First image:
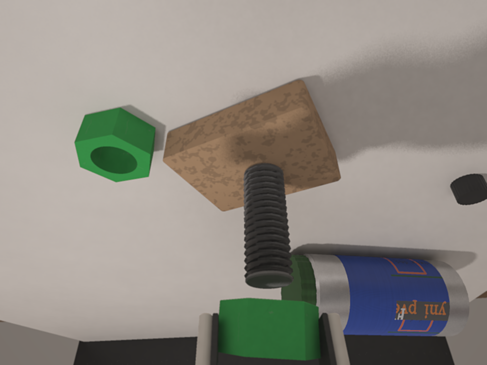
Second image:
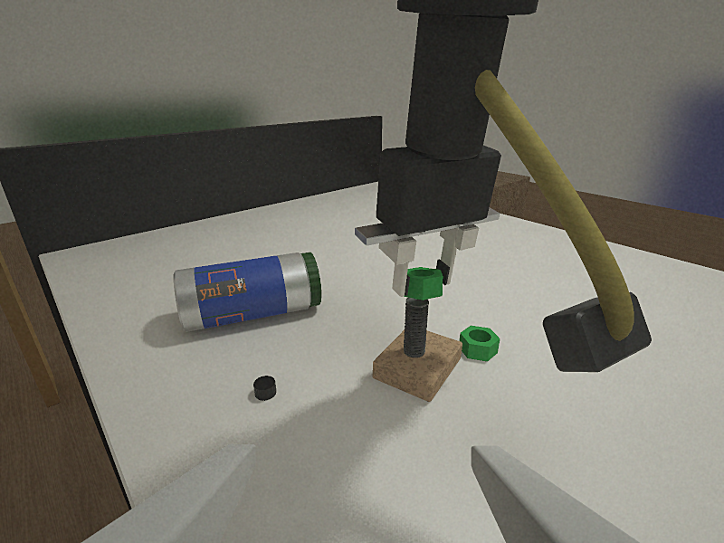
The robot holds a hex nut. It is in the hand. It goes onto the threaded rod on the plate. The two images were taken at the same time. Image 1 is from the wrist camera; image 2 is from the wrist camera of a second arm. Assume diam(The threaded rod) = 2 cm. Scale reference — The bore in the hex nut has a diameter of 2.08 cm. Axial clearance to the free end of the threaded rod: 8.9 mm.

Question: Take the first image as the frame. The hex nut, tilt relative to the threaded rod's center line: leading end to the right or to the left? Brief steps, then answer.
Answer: Leading end at [269, 303]
10 mm back along its center line: [268, 332]
If it were straight, that would be at [271, 332]
The difference has a component of 2.2 px to the left
At about 2.81 px/mm, that's 2.2 / 2.81 = 0.8 mm
Its back end leans asin(0.8 / 10) = 5° that way, so its leading end points to the right
=> right

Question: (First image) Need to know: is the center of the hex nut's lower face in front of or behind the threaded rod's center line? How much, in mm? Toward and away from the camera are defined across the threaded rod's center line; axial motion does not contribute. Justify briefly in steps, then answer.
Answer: The first image: leading end at [269, 303], threaded rod at [269, 282]
The second image: leading end at [421, 292], threaded rod at [417, 300]
Let g be the gap along the axis, d the offset away from the first image's camera, and s the offset to the right in the first image
s ≈ -0.3 mm
In the first image it looks 7.4 mm out along the axis: 0.96 g + 0.29 d = 7.4
In the second image it looks 2.9 mm across the axis (right is positive): -0.68 d - 0.73 s = 2.9
Solving: g = 8.9 mm, d = -3.9 mm
=> 3.9 mm in front

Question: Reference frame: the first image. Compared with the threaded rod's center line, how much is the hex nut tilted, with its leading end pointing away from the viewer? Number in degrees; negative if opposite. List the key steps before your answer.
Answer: Leading end at [269, 303]
10 mm back along its center line: [268, 332]
If it were straight, that would be at [271, 332]
The difference has a component of 0.8 px away from the viewer
At about 0.5 px/mm, that's 0.8 / 0.5 = 1.6 mm
Its back end leans asin(1.6 / 10) = 9° that way, so its leading end points toward the viewer
=> -9
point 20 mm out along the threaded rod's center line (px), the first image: [272, 337]
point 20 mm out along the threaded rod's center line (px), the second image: [418, 279]
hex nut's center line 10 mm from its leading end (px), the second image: [421, 281]
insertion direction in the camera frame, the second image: [0.00, 0.90, 0.44]
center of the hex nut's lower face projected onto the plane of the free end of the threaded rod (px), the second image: [420, 302]
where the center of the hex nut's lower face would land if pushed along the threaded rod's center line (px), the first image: [268, 279]
